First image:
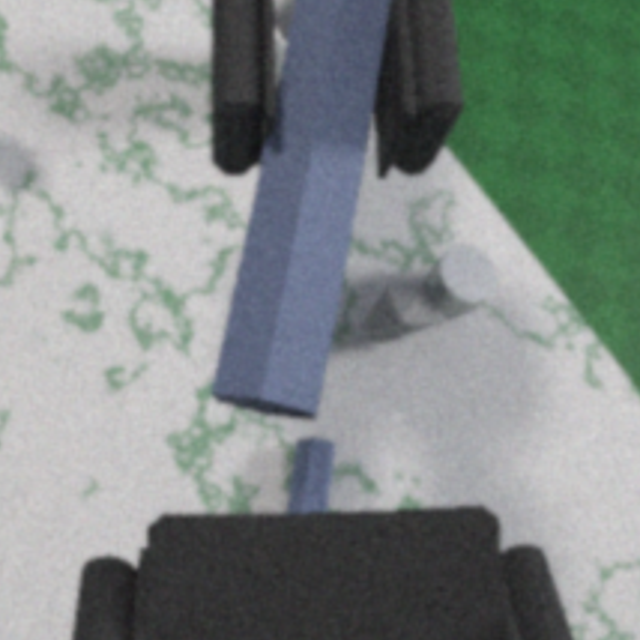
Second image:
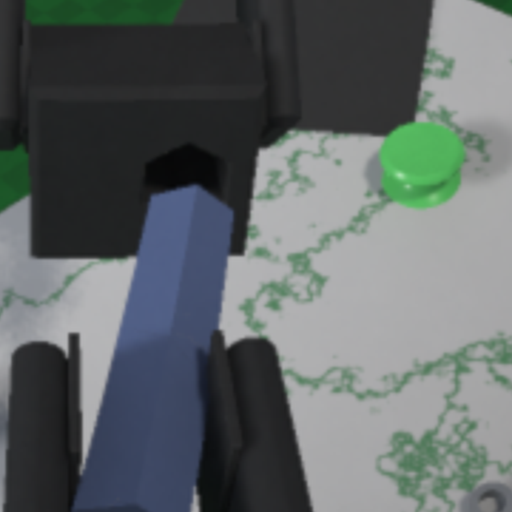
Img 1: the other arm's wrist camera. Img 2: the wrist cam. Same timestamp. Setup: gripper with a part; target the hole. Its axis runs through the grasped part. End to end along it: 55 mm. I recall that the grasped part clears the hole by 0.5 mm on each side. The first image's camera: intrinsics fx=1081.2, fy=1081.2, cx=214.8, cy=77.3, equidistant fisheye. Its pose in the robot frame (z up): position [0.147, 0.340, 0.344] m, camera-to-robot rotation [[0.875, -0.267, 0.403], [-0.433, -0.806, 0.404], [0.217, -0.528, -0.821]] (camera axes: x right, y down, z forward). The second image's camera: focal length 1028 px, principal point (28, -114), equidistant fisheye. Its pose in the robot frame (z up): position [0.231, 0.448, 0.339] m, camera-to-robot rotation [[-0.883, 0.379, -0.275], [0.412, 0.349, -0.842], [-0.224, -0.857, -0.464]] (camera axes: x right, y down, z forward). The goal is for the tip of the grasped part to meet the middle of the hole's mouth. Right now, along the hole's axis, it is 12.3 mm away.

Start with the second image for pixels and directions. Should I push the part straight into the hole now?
Not yet. Swing the part's back end 12 degrees right, pivoting on its leading end. Twist it 6 degrees counterclockwise, as seen from its back end. Shift the part 0.6 mm right and 2.4 mm farther from the camera. Then push it straight in.
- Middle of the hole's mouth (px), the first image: (254, 514)
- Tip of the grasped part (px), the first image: (264, 407)
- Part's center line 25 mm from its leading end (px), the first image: (305, 205)
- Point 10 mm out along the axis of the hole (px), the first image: (254, 429)
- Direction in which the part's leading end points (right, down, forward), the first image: [-0.21, 0.89, -0.40]
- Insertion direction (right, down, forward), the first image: [0.00, 0.92, -0.40]
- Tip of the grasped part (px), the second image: (188, 222)
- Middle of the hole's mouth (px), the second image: (185, 184)
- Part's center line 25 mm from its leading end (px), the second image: (165, 343)
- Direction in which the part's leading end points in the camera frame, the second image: [0.24, -0.34, 0.91]
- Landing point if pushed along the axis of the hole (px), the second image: (179, 172)
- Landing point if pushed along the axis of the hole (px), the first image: (265, 513)
